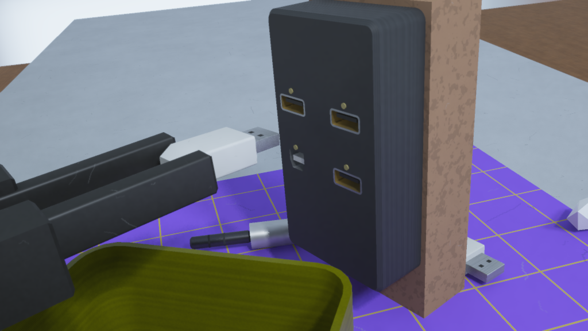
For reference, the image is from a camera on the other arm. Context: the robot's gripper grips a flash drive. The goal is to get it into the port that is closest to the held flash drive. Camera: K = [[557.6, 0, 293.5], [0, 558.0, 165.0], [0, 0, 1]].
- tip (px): [268, 135]
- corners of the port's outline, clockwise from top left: [281, 95], [303, 101], [304, 115], [282, 108]
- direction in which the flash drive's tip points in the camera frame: [0.74, -0.30, 0.60]
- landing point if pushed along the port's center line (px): [298, 124]
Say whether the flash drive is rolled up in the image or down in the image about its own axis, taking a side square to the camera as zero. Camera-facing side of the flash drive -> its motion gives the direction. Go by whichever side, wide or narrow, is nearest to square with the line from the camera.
down
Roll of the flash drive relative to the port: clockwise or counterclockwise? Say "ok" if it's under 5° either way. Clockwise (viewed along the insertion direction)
ok
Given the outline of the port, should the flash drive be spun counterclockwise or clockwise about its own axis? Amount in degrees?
1° clockwise
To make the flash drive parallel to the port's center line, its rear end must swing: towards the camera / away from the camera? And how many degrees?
3° away
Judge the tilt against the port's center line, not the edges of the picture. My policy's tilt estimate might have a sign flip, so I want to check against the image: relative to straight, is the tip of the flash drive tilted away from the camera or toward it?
The tip is tilted away from the camera.
